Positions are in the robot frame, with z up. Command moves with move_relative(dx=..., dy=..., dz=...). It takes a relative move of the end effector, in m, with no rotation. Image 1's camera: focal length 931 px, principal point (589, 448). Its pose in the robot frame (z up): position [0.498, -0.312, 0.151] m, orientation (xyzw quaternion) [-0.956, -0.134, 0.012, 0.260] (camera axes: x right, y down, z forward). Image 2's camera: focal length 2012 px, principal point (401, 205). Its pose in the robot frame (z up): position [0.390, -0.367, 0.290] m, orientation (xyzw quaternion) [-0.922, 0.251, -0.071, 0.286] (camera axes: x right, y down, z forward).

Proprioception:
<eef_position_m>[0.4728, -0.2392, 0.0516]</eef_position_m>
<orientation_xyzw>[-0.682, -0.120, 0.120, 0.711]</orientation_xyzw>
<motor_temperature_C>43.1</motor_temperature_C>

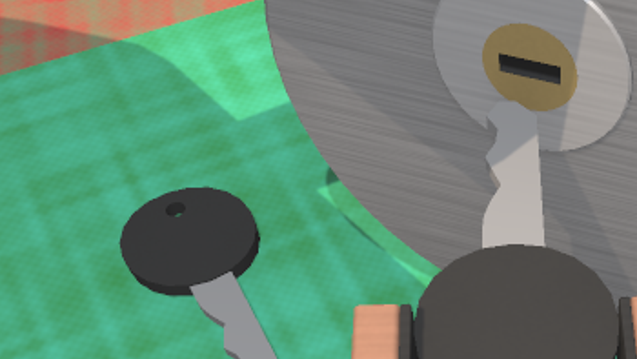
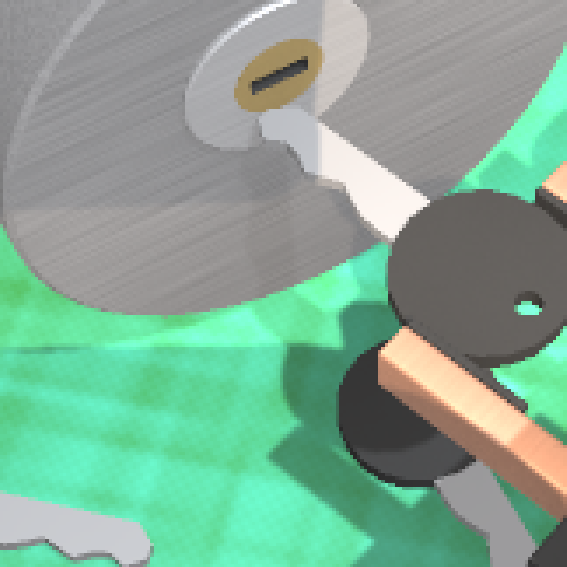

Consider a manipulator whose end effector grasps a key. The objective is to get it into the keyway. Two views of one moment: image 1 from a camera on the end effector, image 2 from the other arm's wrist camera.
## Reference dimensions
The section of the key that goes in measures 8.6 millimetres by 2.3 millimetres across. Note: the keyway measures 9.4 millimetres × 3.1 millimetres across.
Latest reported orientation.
[-0.682, -0.120, 0.120, 0.711]

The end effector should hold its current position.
move_relative(dx=0.0000, dy=0.0000, dz=0.0000)

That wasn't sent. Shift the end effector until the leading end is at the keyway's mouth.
move_relative(dx=0.0034, dy=0.0006, dz=0.0073)
